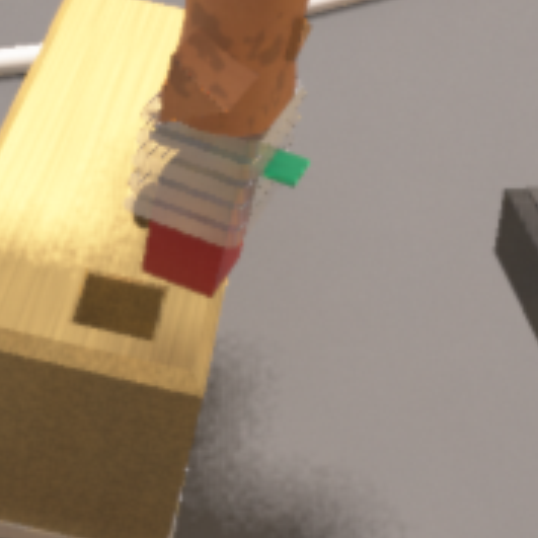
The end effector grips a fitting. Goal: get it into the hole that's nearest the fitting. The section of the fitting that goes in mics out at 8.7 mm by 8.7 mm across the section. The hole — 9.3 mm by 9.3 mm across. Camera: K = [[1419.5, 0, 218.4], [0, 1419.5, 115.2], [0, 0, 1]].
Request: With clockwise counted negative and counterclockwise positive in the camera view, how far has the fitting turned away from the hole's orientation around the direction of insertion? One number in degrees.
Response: -14°

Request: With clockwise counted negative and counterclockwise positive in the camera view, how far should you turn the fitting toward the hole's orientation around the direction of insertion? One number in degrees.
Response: +14°

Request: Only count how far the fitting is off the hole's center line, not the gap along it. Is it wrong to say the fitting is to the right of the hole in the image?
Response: No

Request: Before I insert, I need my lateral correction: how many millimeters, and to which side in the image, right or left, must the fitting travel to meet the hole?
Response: 7.0 mm, left

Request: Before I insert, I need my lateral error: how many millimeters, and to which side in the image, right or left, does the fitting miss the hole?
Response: 7.0 mm, right

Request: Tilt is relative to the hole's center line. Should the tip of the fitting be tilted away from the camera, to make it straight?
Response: Yes

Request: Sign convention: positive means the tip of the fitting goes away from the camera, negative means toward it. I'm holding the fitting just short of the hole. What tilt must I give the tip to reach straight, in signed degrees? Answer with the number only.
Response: 3
